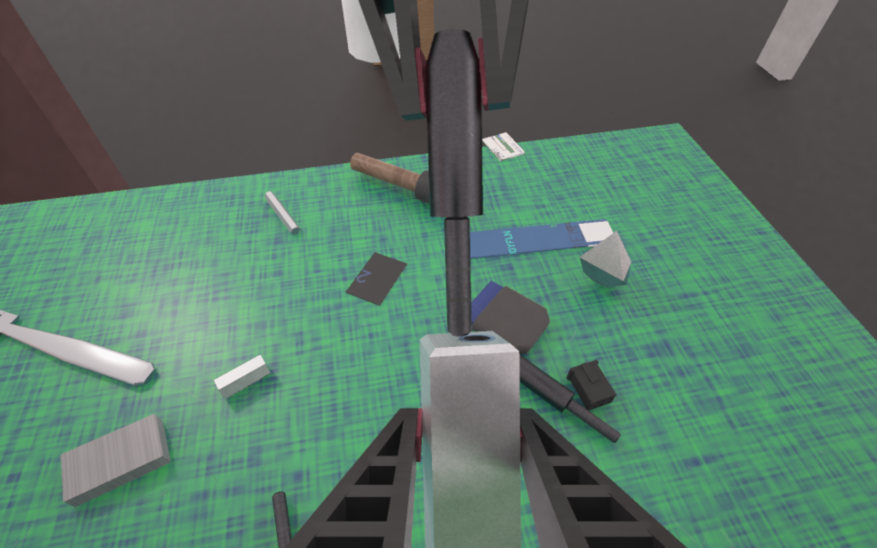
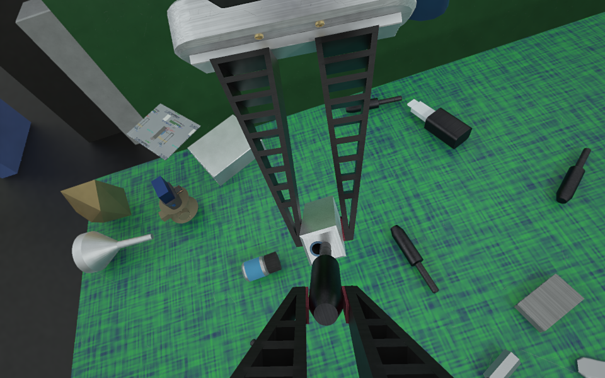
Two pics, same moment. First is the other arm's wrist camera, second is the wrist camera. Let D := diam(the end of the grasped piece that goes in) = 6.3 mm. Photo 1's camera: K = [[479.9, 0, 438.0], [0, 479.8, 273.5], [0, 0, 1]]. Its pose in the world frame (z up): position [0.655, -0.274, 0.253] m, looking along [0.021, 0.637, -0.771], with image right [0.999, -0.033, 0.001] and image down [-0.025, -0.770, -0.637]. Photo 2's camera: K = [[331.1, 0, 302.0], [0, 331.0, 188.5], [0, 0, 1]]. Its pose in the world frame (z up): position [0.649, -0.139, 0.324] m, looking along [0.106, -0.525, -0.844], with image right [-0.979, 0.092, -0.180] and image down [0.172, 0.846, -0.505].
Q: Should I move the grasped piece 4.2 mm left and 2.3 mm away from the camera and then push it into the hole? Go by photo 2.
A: No. Swing the grasped piece's rear end 6 degrees away from the camera, pivoting on its tip. Then make that move, and guide it straight in.
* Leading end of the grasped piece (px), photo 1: (459, 333)
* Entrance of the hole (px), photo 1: (476, 338)
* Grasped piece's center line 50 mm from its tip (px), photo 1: (454, 130)
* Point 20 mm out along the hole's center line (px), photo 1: (475, 260)
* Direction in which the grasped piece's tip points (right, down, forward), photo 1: [0.03, 0.98, 0.17]
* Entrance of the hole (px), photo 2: (318, 248)
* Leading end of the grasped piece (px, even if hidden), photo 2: (325, 246)
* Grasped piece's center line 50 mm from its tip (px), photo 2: (325, 287)
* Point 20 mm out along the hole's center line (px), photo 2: (317, 266)
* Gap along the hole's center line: 1.5 mm
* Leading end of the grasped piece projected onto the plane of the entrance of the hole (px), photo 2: (325, 245)
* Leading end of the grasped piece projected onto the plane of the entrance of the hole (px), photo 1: (459, 339)
